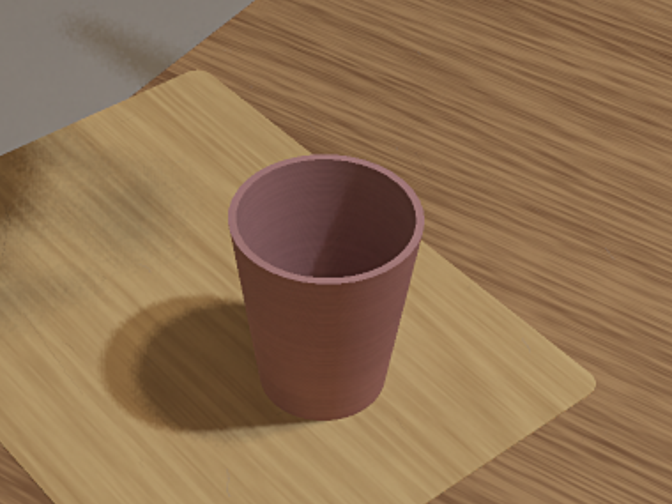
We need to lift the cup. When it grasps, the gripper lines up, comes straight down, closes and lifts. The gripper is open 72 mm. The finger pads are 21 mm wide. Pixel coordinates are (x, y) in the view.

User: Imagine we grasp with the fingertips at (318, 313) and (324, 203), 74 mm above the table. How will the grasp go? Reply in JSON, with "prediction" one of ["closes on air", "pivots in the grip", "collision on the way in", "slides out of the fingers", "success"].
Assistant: {"prediction": "collision on the way in"}
